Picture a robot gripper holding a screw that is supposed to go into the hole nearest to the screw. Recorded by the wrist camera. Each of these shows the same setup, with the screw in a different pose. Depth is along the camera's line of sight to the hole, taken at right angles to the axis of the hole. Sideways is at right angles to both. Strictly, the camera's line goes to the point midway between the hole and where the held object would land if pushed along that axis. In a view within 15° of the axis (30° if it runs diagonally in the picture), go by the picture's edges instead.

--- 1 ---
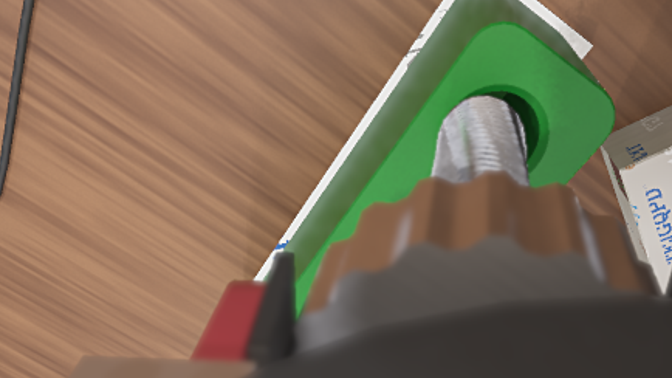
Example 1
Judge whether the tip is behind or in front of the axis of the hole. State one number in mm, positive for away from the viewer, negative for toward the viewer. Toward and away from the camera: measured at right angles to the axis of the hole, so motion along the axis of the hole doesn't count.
-1.8
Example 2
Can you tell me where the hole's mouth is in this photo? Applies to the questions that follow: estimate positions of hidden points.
[495, 138]

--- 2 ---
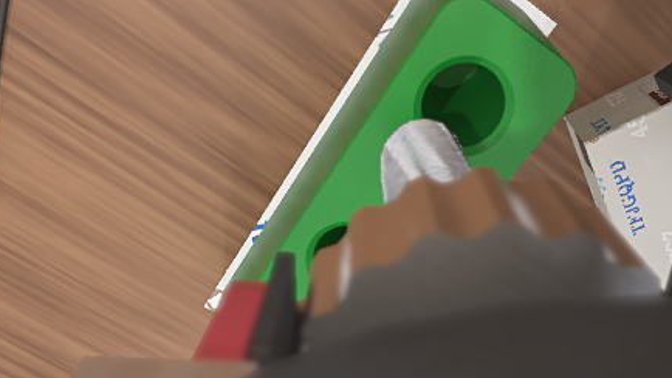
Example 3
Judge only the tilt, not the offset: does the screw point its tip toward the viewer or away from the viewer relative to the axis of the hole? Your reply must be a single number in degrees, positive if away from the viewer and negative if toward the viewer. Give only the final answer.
3
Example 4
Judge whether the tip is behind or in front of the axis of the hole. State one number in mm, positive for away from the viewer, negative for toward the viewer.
6.2
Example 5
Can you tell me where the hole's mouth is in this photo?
[463, 108]

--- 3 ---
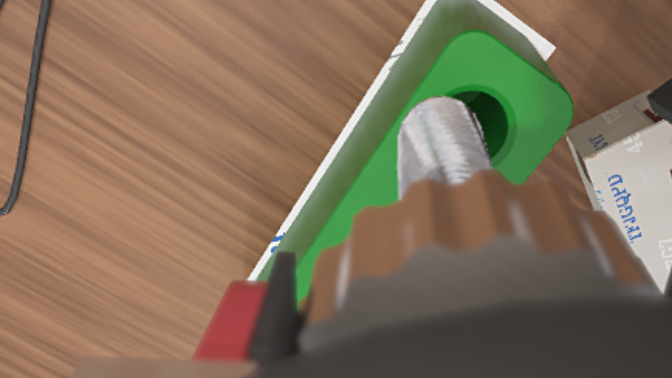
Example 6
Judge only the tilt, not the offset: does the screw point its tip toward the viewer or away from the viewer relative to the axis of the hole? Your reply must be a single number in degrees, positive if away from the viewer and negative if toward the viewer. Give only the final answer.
0
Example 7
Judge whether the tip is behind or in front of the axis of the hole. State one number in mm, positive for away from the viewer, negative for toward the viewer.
-8.9
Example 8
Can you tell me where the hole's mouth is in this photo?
[470, 132]

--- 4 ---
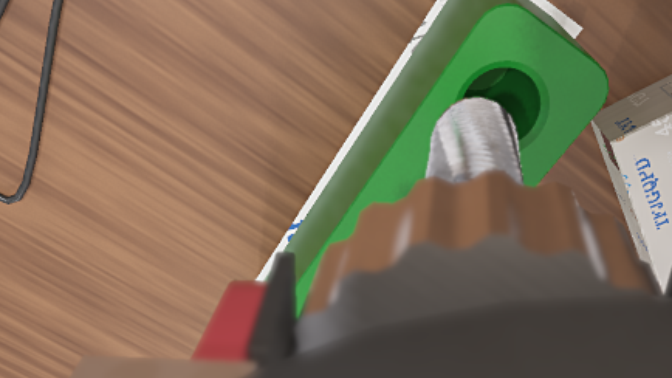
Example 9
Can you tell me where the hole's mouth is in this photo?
[501, 110]

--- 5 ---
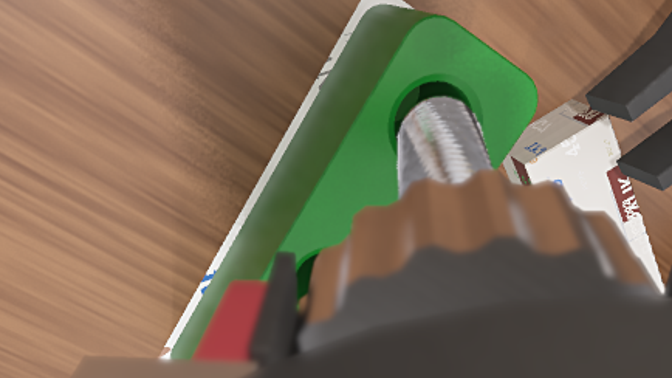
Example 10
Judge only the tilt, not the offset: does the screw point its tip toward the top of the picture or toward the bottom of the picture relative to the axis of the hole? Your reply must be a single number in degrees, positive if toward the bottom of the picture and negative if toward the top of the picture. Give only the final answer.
-6
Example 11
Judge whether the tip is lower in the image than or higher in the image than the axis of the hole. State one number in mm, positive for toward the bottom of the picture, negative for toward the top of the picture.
0.1
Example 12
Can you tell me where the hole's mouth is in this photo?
[435, 125]

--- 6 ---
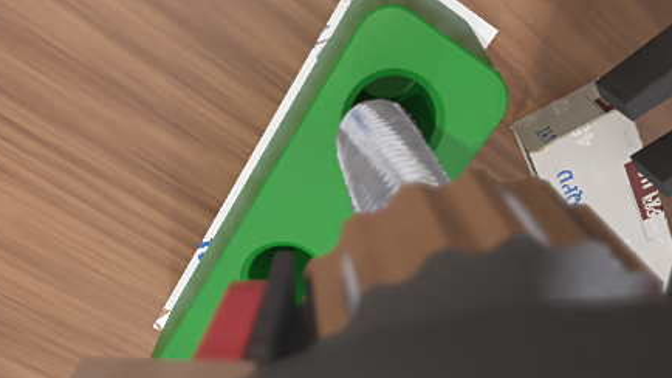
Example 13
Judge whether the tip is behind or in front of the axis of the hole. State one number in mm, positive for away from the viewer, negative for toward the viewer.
3.1
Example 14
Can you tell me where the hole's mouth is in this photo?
[392, 123]

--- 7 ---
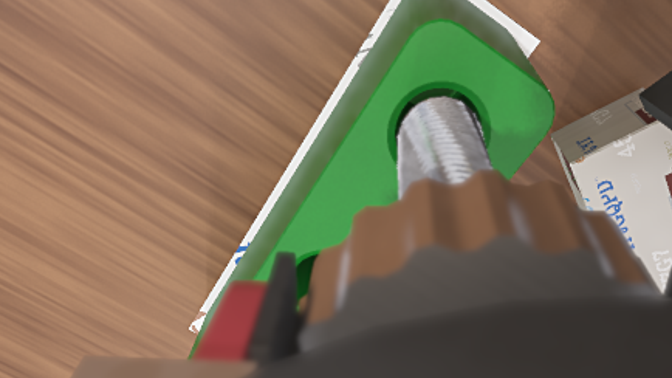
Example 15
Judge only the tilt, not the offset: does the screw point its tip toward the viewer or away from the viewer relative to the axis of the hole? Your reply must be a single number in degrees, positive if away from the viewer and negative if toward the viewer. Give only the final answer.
0
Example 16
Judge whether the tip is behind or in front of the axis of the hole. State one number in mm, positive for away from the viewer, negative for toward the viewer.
0.0
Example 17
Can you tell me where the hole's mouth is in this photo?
[438, 134]

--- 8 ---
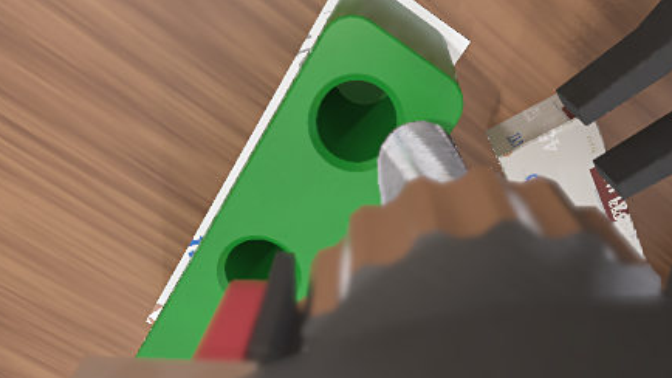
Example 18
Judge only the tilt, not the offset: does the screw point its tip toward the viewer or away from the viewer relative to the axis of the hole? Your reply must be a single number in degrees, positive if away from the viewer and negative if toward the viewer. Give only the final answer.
3
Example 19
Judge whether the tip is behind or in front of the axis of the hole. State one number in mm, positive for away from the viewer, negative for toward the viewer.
4.9
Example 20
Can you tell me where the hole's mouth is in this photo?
[356, 124]
